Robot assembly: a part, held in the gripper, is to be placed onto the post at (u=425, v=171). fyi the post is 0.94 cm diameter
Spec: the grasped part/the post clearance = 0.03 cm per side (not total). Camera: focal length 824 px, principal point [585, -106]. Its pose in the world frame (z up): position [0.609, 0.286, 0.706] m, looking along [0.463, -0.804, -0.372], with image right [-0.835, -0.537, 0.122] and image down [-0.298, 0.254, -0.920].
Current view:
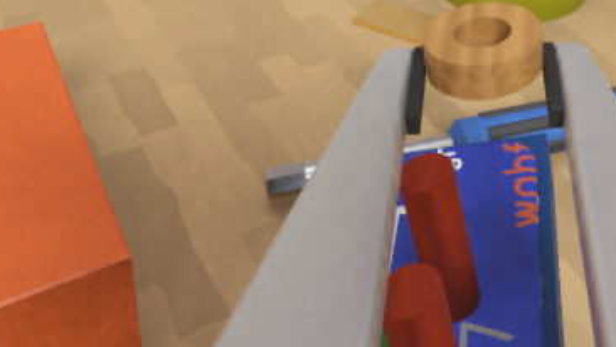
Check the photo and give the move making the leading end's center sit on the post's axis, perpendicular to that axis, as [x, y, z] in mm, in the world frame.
[2.3, 15.6, -2.6]
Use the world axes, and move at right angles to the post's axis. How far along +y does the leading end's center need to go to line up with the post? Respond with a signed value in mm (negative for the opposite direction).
16
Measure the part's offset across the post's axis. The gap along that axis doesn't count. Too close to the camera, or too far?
Too far.
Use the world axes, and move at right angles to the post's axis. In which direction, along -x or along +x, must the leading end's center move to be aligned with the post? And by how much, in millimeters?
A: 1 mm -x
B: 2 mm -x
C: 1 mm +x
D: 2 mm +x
D
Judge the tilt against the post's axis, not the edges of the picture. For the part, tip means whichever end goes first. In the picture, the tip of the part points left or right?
left
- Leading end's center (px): [485, 66]
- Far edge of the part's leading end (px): [476, 36]
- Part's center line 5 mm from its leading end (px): [483, 41]
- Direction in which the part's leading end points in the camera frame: [0.02, 0.93, 0.38]
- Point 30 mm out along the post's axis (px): [391, 18]
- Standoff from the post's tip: 12 mm
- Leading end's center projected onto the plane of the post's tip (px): [495, 120]
